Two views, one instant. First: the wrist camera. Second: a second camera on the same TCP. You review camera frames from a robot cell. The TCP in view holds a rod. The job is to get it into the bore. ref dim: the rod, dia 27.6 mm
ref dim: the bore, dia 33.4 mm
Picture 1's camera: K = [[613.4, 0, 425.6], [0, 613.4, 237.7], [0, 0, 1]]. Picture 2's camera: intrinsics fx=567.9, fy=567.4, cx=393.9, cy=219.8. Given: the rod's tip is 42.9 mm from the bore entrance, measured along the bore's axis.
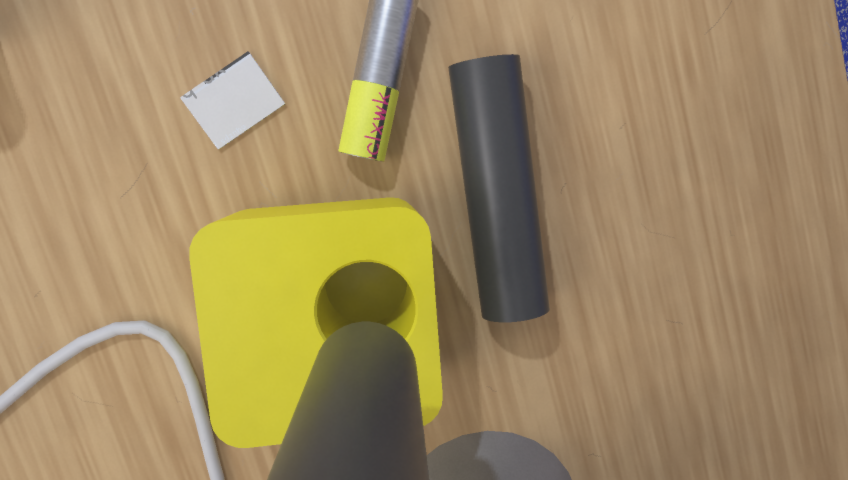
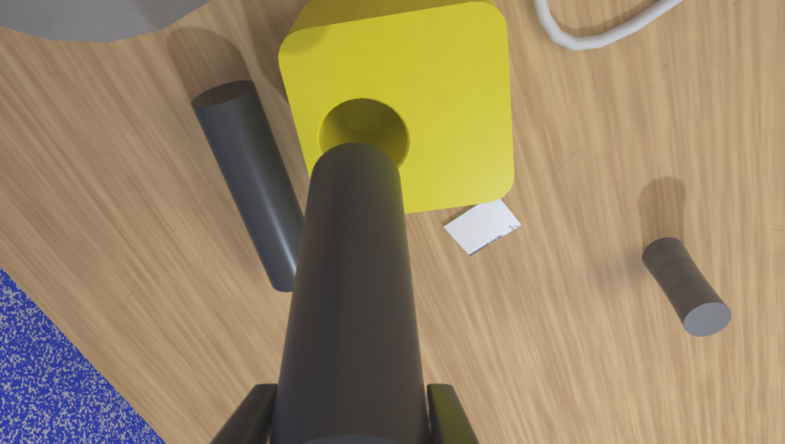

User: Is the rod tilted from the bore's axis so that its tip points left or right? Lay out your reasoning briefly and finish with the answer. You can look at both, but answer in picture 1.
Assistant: Tip at (365, 371)
50 mm back along its center line: (353, 459)
If it were straight, that would be at (365, 462)
The difference has a component of 12.2 px left
At about 5.31 px/mm, that's 12.2 / 5.31 = 2.3 mm
Its tail end leans asin(2.3 / 50) = 3° that way, so its tip points right
=> right

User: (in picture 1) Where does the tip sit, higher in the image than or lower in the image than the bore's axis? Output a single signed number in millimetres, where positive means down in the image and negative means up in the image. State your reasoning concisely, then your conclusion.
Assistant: Tip at (365, 371), bore at (366, 310)
Gap along the axis ≈ 42.9 mm
Pushed straight in, it lands at (365, 327)
Its miss has a component of 17.1 px down in the image
Scale that way ≈ 2.88 px/mm
Offset = 17.1 / 2.88 = 5.9 mm
=> +5.9
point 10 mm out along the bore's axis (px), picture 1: (366, 318)
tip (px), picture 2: (355, 183)
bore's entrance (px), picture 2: (363, 141)
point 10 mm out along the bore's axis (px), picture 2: (362, 153)
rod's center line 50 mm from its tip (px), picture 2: (353, 288)
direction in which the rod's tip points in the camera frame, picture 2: [-0.05, -0.55, 0.84]
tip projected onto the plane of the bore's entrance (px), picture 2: (362, 126)

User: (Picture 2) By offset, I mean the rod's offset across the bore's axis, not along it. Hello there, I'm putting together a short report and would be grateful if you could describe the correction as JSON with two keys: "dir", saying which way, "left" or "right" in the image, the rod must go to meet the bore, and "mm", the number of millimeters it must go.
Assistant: {"dir": "right", "mm": 0.9}

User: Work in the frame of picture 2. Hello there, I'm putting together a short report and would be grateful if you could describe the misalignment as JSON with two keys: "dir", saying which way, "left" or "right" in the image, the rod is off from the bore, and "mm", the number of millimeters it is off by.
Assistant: {"dir": "left", "mm": 0.9}
